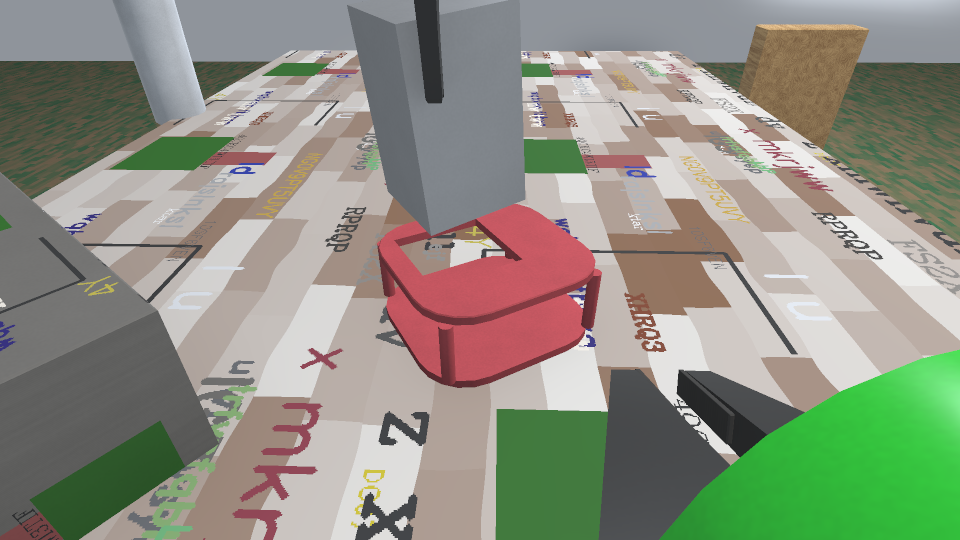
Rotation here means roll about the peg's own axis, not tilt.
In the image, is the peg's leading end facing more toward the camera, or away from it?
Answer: away
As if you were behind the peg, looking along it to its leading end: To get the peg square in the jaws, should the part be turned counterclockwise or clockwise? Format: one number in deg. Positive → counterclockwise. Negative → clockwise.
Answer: -29
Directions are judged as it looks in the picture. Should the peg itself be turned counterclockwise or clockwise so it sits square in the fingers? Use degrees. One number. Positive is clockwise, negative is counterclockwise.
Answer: +29
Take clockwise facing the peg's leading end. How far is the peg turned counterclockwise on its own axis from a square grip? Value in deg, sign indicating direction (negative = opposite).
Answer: -29
